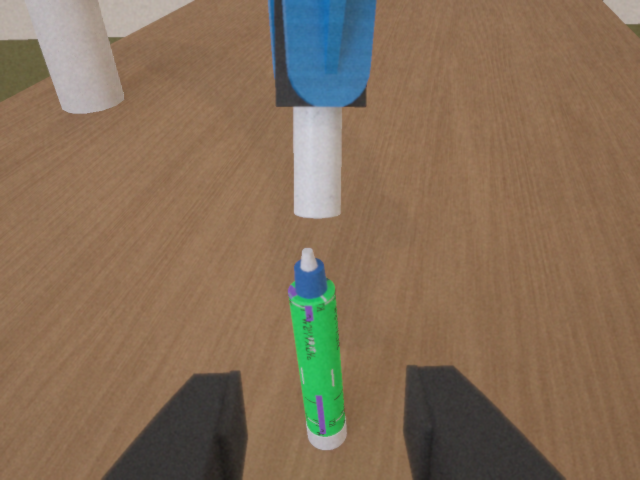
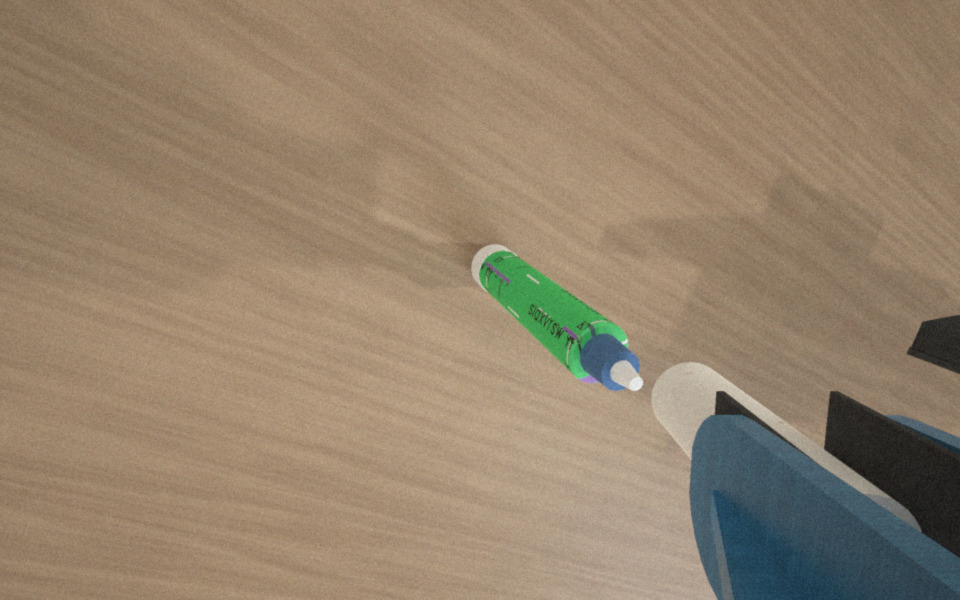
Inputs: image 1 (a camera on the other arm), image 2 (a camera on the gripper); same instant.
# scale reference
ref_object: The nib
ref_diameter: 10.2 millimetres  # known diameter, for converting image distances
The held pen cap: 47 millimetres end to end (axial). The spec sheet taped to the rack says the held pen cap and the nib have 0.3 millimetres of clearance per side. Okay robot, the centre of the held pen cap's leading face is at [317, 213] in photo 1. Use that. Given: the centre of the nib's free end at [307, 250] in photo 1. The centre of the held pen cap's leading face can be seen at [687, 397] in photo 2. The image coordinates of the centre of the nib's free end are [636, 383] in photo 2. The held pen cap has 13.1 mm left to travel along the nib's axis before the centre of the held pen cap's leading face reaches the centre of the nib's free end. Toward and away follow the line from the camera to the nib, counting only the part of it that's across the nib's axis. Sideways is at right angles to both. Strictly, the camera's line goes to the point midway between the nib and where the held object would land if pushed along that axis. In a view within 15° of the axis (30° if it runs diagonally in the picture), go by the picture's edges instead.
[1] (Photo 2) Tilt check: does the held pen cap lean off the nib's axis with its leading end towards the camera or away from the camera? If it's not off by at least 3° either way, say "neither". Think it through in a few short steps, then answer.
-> If it were straight, the held pen cap would be seen about 48° from end-on
It's seen about 27° from end-on
Its back end leans 48 - 27 = 21° towards the camera, so its leading end points away from the camera
Answer: Away
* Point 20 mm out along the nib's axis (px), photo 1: [300, 192]
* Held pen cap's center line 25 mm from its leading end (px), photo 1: [317, 124]
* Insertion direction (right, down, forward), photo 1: [0.08, 0.82, 0.56]
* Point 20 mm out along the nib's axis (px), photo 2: [701, 437]
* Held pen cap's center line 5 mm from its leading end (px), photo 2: [697, 406]
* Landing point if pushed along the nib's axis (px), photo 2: [646, 366]
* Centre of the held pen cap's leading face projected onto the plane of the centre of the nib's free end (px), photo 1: [320, 251]
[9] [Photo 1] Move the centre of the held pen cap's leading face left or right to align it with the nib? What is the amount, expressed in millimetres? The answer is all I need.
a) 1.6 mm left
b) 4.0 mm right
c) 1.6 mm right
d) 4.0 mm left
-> d
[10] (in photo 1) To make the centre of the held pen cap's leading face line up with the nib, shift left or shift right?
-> Left
